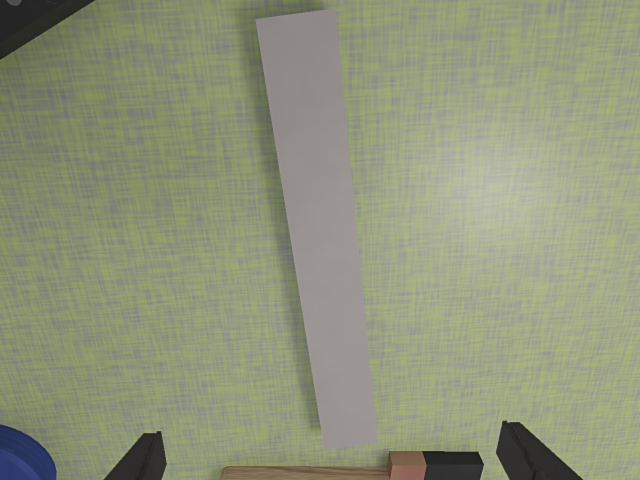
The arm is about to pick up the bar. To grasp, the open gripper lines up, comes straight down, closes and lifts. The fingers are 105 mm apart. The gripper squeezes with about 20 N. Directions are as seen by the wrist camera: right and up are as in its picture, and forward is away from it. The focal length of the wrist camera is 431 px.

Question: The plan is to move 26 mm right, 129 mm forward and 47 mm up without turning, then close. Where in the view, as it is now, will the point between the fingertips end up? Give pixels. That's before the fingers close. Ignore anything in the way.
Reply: (369, 266)

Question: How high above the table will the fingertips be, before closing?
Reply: 10 mm

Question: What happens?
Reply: It's held firmly, and lifts cleanly.
